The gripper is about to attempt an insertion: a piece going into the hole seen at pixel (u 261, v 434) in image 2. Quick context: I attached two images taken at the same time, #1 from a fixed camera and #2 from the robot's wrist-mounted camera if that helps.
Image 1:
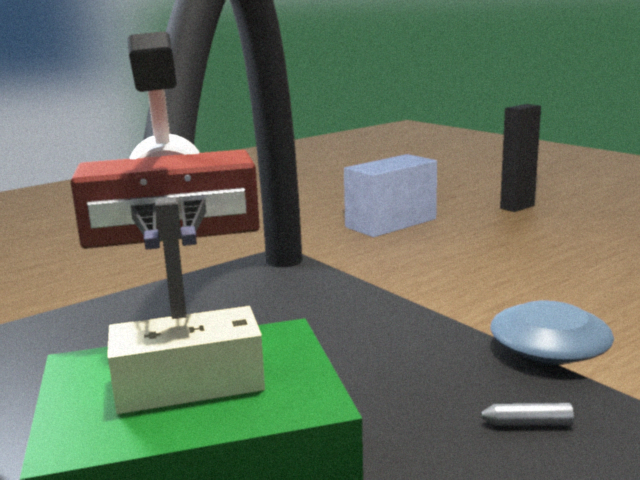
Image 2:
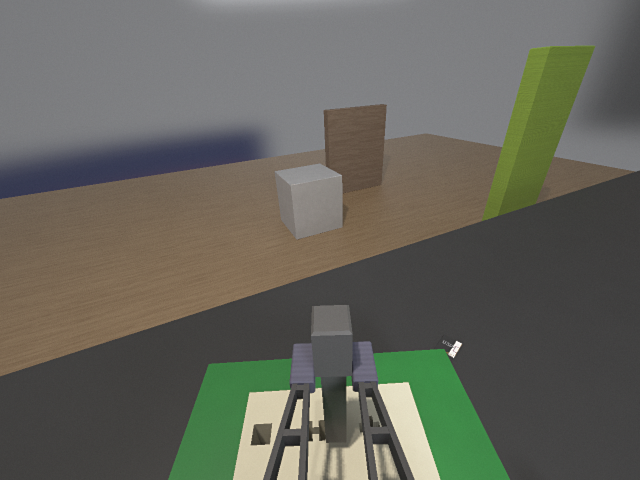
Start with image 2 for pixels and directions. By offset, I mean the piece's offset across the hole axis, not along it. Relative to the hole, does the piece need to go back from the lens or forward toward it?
Back from the lens, 15.1 mm.
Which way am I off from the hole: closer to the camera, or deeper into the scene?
Closer to the camera.
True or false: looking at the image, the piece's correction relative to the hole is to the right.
False
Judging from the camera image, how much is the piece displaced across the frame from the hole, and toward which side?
39.7 mm toward the right
